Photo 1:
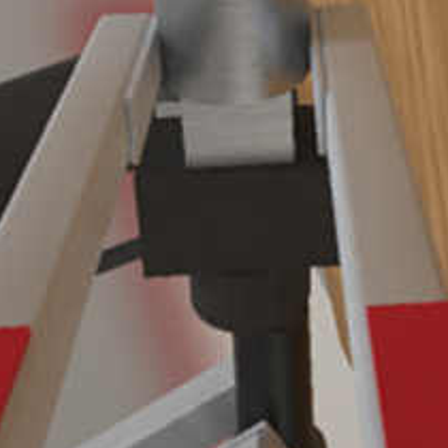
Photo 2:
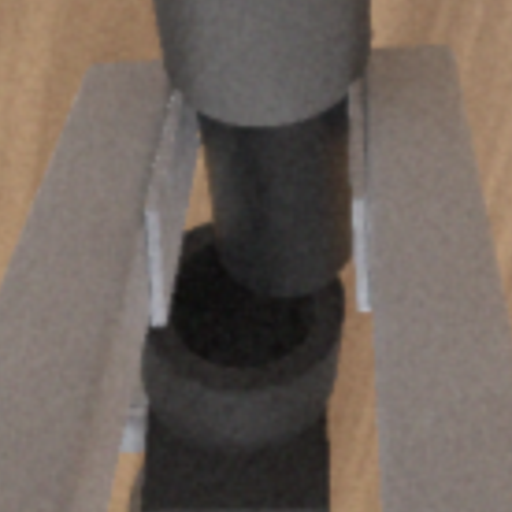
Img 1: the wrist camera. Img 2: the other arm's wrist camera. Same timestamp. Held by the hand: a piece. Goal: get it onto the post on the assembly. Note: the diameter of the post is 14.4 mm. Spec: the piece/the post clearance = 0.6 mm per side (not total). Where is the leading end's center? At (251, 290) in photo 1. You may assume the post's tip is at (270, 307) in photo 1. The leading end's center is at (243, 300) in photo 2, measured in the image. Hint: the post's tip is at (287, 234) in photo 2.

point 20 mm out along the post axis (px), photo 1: (265, 206)
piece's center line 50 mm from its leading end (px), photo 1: (234, 33)
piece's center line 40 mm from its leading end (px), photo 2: (231, 489)
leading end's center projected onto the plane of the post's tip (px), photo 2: (238, 262)
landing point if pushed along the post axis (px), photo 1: (253, 325)
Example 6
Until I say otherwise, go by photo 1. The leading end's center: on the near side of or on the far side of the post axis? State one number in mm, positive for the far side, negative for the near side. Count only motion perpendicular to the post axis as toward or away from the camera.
-4.7
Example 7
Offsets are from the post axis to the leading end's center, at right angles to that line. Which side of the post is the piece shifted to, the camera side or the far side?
The camera side, 4.7 mm.
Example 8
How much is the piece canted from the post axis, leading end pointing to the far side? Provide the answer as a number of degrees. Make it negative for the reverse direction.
6.4
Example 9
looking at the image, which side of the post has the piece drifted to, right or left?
left
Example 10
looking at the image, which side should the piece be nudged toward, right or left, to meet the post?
right
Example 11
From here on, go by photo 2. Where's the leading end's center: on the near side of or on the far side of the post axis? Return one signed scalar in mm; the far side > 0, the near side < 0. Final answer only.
-2.4
